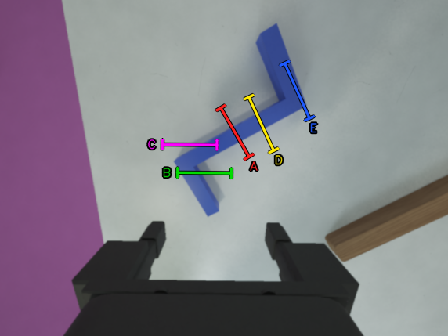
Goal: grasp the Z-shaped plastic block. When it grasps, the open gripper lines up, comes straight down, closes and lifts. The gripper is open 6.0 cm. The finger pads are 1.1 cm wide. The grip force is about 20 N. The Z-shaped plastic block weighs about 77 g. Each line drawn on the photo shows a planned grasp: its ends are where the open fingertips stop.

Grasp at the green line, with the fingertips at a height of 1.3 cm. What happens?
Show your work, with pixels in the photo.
Open fingertips: (177, 172) and (231, 173)
Way in: clear.
The fingers overlap it by 0.8 cm from their tips.
Width at the pads: 2.4 cm
Once gripped, the pads press on it head-on.
Weight: about 77 g
Center of mass: (235, 134), 6.5 cm horizontally from the middle of where it's gripped
The pads can hold that.
Answer: It's held firmly, and lifts cleanly.
